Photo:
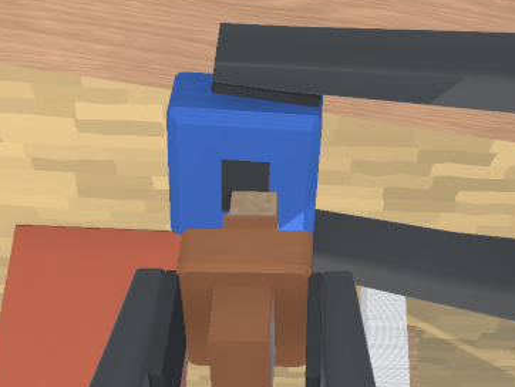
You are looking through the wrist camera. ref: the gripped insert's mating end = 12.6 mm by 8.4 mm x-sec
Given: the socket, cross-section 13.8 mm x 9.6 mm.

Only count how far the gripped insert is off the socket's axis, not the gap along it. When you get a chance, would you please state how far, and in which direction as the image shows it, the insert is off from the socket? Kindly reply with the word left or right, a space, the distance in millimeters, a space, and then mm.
right 3 mm
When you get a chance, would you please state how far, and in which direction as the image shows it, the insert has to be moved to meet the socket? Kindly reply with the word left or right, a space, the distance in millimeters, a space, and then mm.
left 3 mm
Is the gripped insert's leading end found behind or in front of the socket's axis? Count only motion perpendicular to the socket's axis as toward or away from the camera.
In front
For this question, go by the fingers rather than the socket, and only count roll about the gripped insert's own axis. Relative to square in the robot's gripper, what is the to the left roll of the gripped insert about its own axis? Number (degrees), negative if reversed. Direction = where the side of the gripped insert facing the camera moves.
0
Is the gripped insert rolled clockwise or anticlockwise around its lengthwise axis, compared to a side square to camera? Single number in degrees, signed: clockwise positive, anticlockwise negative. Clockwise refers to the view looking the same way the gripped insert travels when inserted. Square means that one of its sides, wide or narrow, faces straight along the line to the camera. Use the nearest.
-6
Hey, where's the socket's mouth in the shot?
(245, 187)
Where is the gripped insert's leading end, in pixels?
(255, 216)
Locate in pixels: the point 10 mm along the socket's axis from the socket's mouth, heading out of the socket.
(241, 217)
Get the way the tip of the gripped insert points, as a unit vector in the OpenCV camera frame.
[0.00, -0.65, 0.76]
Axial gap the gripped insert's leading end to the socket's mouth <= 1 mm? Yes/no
No
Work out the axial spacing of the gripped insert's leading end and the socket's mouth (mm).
21 mm
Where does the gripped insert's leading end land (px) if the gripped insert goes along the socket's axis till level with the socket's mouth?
(261, 151)
